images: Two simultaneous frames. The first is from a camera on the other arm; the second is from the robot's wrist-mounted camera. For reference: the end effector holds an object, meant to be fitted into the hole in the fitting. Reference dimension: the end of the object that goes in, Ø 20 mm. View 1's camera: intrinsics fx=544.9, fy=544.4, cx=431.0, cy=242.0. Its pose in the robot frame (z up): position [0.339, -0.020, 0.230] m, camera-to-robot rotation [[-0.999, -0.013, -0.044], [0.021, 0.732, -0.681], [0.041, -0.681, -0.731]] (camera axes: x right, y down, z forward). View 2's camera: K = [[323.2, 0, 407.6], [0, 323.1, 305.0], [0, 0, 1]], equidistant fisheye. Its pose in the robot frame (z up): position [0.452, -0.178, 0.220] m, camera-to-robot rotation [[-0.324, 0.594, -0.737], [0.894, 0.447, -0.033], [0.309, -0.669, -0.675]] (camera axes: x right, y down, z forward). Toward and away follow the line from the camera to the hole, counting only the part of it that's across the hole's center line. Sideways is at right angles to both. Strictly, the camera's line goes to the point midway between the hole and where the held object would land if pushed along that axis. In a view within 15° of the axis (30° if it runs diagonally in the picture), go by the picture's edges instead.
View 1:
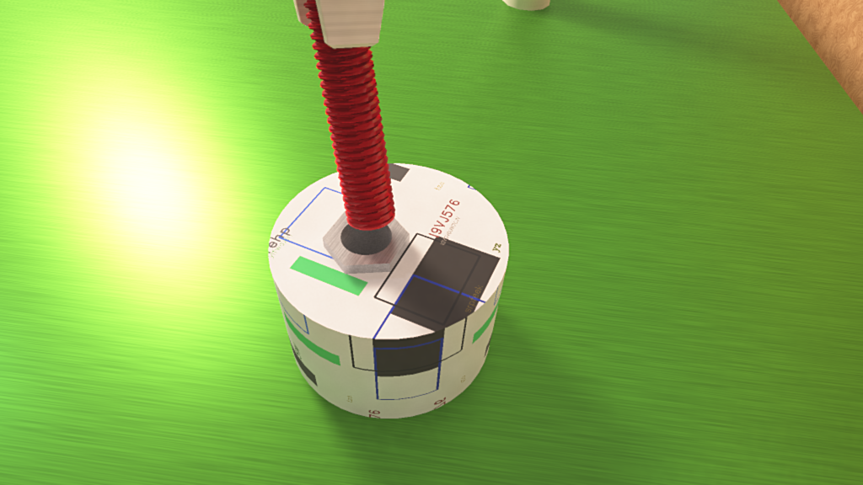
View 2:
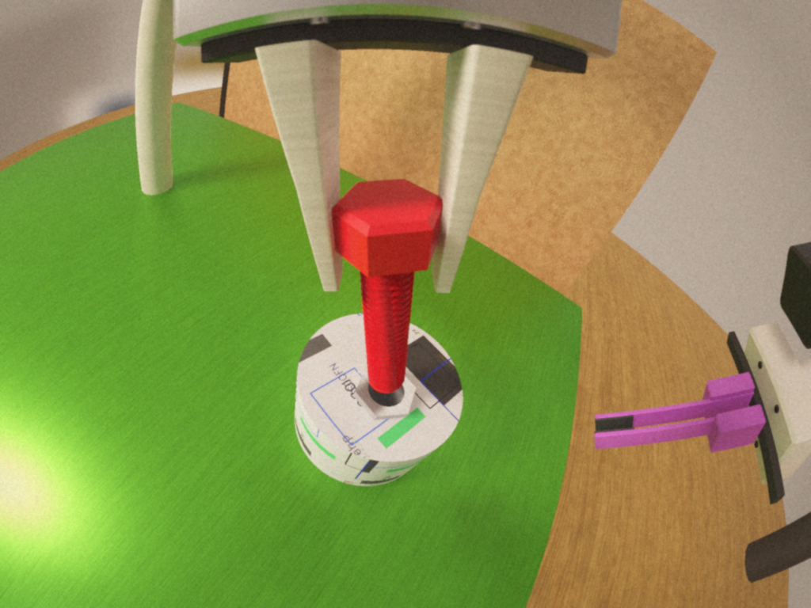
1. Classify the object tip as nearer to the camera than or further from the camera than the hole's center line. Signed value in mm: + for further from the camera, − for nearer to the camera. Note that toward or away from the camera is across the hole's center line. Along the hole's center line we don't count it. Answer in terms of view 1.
2.8
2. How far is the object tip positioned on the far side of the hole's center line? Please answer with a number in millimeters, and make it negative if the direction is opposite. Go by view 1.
2.8
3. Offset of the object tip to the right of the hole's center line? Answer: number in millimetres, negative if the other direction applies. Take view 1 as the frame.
2.6
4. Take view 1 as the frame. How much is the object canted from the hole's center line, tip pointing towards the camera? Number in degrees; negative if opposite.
13.9
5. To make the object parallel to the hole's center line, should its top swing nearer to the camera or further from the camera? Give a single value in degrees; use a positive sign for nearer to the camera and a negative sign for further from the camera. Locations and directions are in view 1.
13.9
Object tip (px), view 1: (371, 218)
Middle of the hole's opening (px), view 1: (366, 236)
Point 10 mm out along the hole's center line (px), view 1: (365, 218)
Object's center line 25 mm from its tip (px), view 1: (361, 161)
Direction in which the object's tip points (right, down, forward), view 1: [0.09, 0.83, 0.56]
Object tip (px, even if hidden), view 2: (386, 377)
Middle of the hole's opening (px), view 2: (386, 389)
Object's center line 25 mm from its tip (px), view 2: (386, 351)
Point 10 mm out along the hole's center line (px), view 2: (391, 380)
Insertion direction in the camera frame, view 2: [-0.31, 0.67, 0.68]
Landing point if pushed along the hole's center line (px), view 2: (383, 384)
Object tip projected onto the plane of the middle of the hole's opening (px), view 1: (372, 230)
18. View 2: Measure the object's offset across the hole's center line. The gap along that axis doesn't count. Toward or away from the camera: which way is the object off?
Away from the camera
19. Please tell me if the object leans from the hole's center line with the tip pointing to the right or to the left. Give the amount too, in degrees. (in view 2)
13.0° right
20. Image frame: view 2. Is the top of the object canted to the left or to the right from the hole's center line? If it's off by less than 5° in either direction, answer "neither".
Left
